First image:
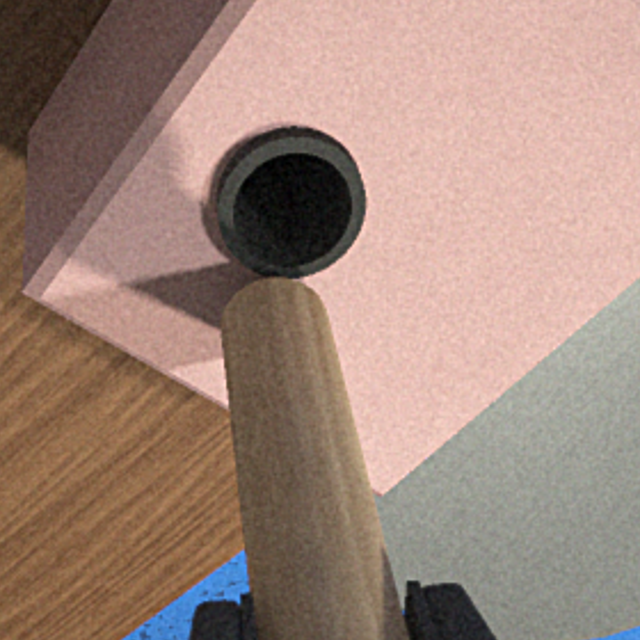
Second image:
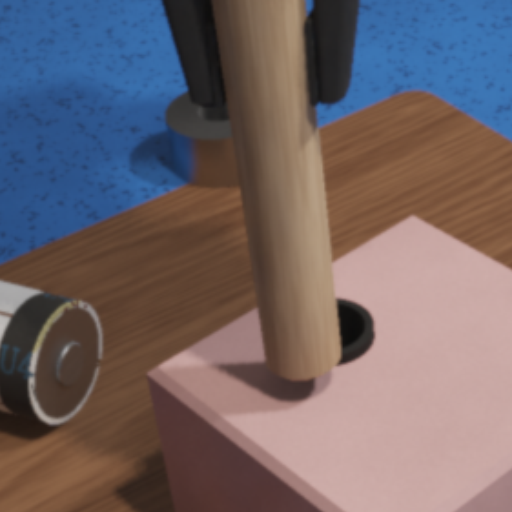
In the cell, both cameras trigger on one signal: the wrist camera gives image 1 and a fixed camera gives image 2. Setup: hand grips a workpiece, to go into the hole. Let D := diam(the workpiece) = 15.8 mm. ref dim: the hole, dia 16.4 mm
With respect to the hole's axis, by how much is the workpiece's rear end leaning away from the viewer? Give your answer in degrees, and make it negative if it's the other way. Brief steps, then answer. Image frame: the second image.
If it were straight, the workpiece would be seen about 49° from end-on
It's seen about 54° from end-on
Its rear end leans 54 - 49 = 5° away from the viewer, so its leading end points toward the viewer
Final answer: 5
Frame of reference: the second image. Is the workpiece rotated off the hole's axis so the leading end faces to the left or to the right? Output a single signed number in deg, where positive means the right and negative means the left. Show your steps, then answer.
Leading end at [303, 359]
50 mm back along its center line: [276, 142]
If it were straight, that would be at [283, 151]
The difference has a component of 6.3 px to the left
At about 5.47 px/mm, that's 6.3 / 5.47 = 1.2 mm
Its rear end leans asin(1.2 / 50) = 1° that way, so its leading end points to the right
Final answer: 1
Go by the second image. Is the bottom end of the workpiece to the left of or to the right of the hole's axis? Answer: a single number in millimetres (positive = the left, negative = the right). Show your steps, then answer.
Leading end at [303, 359], hole at [327, 326]
Gap along the axis ≈ 3.3 mm
Pushed straight in, it lands at [304, 371]
Its miss has a component of 27.1 px to the left
Scale that way ≈ 4.67 px/mm
Offset = 27.1 / 4.67 = 5.8 mm
Final answer: 5.8
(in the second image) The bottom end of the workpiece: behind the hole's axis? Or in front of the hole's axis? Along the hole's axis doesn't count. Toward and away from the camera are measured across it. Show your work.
The second image: leading end at [303, 359], hole at [327, 326]
The first image: leading end at [274, 324], hole at [292, 212]
Let g be the gap along the axis, d the offset away from the second image's camera, and s the offset to the right in the second image
s ≈ -5.8 mm
In the second image it looks -6.5 mm out along the axis: 0.78 g + 0.63 d + 0.01 s = -6.5
In the first image it looks 13.6 mm out along the axis: 0.51 g - 0.86 d + 0.07 s = 13.6
Solving: g = 3.3 mm, d = -14.3 mm
Final answer: in front
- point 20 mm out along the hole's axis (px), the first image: [316, 298]
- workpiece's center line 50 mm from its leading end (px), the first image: [318, 569]
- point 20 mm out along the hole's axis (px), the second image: [322, 251]
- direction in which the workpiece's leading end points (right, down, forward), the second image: [0.09, 0.77, 0.64]
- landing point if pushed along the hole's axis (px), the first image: [271, 310]
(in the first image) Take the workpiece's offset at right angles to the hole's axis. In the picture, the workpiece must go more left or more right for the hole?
More right
